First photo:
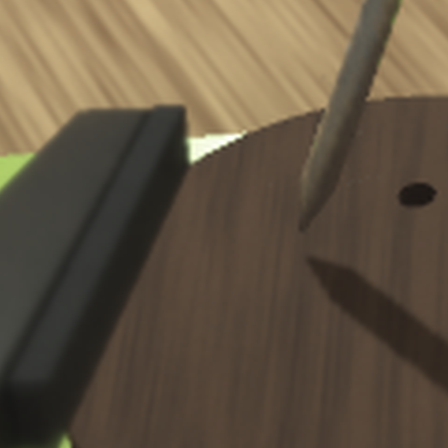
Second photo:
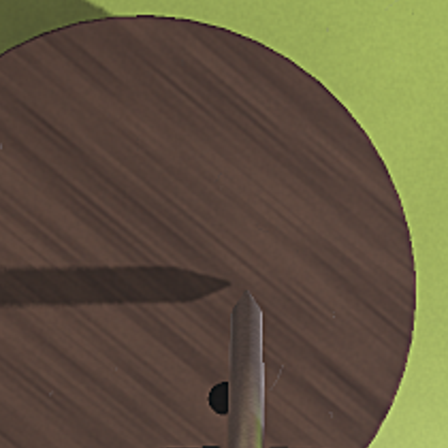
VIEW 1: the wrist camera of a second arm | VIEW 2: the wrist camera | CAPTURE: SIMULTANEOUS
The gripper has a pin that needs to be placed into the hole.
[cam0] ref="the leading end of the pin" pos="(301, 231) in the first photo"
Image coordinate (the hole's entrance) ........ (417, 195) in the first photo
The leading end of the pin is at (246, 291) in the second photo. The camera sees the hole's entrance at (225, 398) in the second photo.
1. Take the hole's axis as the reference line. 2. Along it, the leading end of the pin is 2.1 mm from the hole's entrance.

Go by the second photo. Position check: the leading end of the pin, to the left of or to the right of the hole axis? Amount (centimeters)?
right, 0.3 cm
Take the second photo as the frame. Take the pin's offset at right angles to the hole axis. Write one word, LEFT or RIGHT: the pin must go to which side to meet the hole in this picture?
LEFT
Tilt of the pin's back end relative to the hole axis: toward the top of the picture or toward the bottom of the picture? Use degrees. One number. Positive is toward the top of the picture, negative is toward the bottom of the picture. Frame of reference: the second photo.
-31
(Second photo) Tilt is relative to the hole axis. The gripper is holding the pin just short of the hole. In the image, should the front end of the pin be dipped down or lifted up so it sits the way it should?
down
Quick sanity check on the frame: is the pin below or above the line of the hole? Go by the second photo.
Above
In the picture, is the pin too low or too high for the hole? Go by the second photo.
It's too high in the picture.
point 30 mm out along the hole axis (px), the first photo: (380, 2)
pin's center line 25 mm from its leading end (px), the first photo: (365, 50)
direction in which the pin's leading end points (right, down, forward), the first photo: [-0.35, 0.88, 0.33]
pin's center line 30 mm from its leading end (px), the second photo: (245, 416)
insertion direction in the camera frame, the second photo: [-0.05, -0.11, 0.99]
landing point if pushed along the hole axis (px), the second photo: (245, 291)
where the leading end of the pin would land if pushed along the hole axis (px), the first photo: (304, 244)
